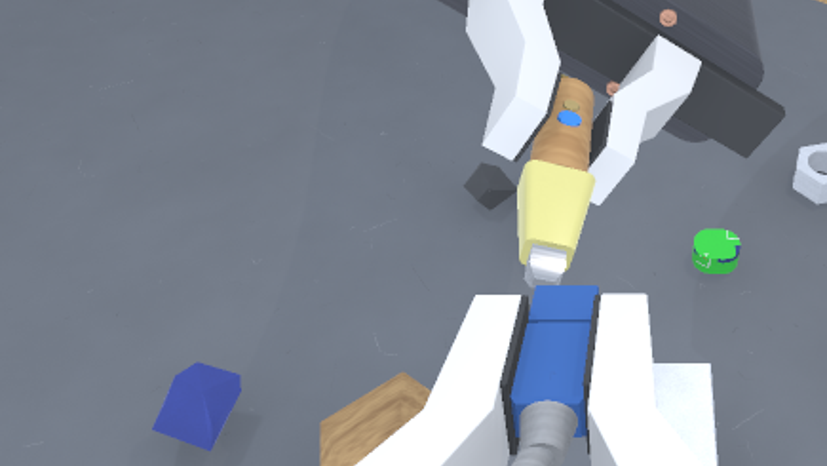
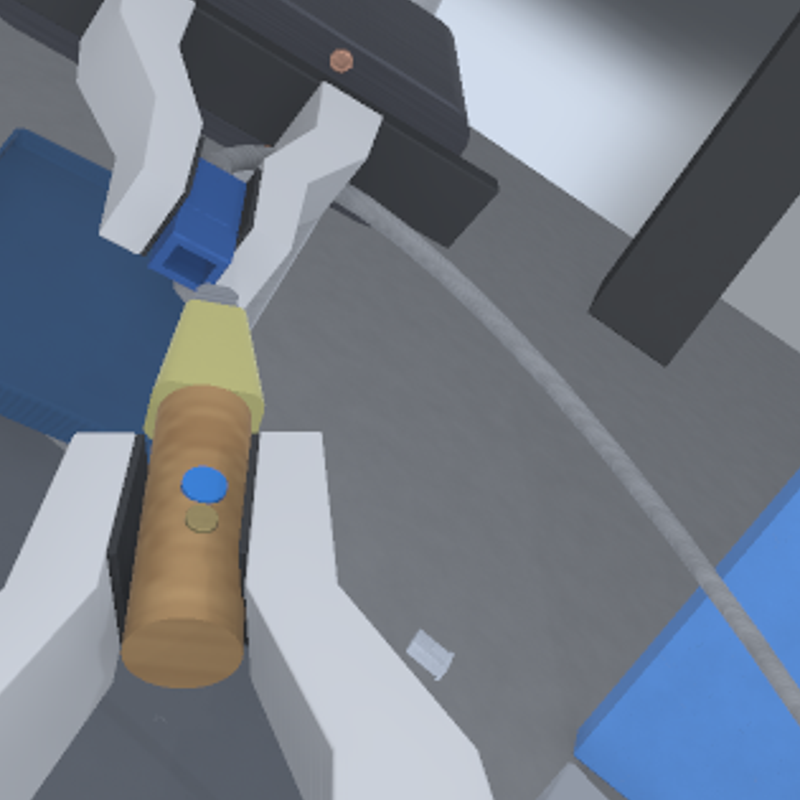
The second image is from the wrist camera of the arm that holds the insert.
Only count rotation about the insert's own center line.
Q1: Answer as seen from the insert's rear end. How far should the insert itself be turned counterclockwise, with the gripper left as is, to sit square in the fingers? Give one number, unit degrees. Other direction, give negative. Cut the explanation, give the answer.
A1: 15

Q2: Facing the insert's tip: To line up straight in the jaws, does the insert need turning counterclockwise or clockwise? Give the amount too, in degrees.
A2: clockwise, 15°

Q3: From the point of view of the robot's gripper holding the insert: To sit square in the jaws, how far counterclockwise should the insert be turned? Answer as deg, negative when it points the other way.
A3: 15
